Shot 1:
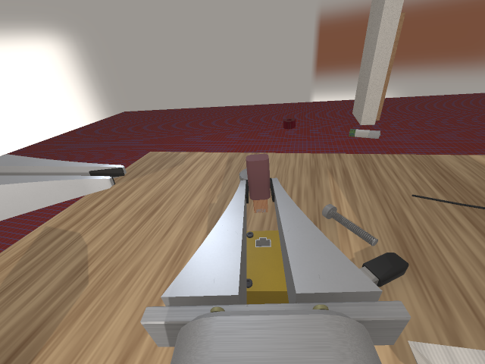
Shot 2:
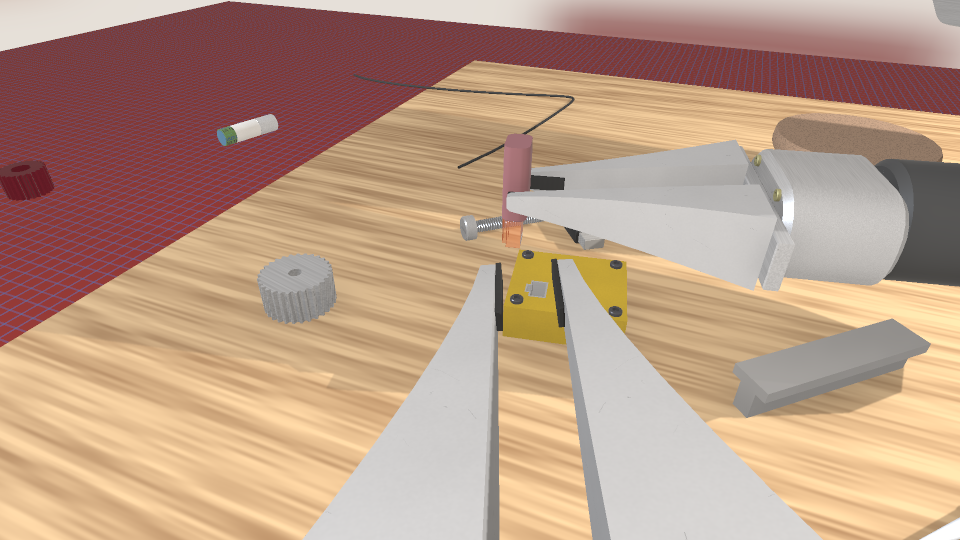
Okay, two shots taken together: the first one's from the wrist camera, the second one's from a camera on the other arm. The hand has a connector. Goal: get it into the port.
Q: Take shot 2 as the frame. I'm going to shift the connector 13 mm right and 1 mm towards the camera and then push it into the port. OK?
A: Yes. It's already straight, so go ahead.
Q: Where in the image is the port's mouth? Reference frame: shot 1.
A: (263, 243)
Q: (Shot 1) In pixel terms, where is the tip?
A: (260, 210)
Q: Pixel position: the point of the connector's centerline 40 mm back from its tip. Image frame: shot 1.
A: (258, 169)
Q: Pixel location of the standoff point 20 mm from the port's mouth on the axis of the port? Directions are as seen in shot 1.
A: (261, 226)
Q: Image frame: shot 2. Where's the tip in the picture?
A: (514, 241)
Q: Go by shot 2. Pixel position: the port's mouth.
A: (538, 289)
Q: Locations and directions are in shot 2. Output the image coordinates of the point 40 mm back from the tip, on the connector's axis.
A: (517, 162)
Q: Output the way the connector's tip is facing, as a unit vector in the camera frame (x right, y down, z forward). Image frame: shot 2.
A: [-0.01, 0.83, 0.56]
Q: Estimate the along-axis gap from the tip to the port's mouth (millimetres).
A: 26 mm
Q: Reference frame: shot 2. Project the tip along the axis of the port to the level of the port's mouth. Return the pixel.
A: (512, 286)
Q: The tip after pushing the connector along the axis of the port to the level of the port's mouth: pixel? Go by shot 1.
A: (262, 232)
